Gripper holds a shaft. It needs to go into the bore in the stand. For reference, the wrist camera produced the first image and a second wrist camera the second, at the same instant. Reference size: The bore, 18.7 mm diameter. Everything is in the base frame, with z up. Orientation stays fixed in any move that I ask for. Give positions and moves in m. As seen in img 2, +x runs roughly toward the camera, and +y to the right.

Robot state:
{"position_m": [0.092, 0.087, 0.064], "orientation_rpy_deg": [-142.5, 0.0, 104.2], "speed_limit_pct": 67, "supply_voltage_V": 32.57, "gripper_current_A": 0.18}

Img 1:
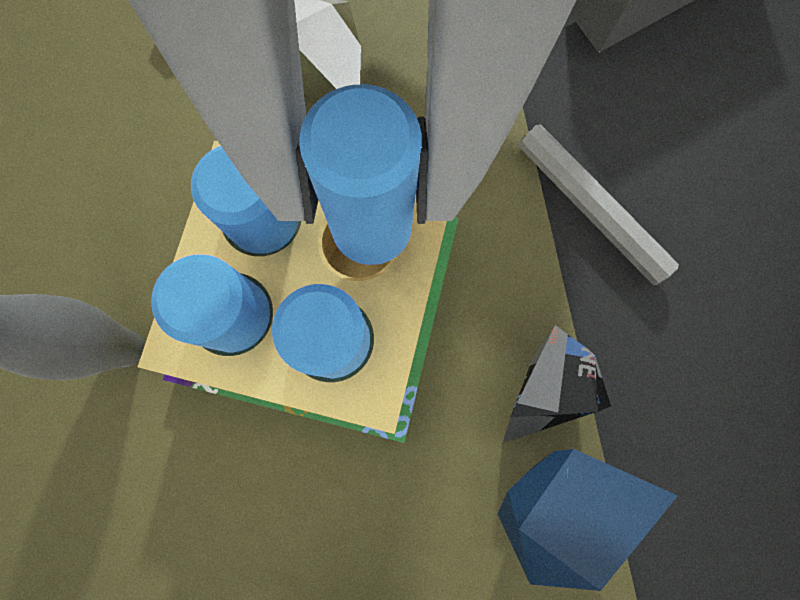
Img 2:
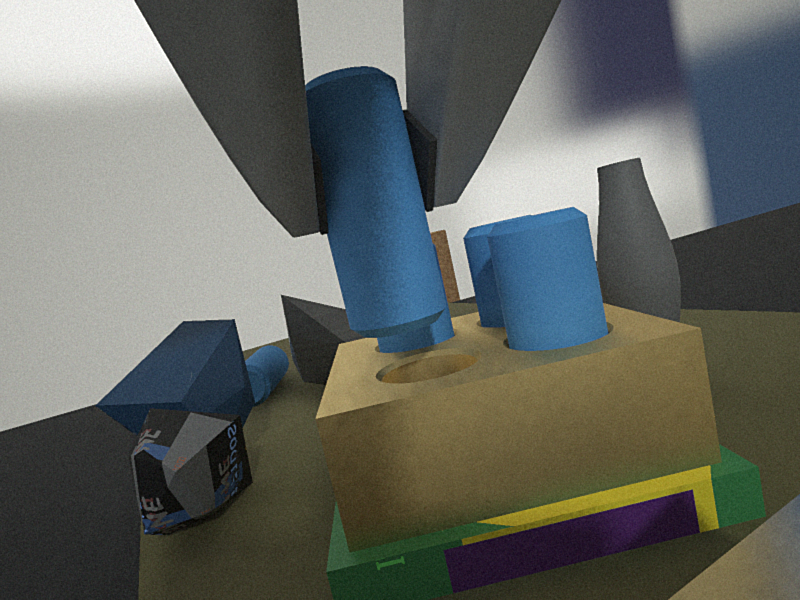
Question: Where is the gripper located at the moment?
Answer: [0.092, 0.087, 0.064]
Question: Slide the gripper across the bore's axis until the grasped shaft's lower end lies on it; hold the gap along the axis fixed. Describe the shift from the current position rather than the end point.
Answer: [-0.001, 0.004, 0.000]
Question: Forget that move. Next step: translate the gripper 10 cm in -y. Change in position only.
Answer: [0.000, -0.100, 0.000]
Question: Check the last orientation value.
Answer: [-142.5, 0.0, 104.2]
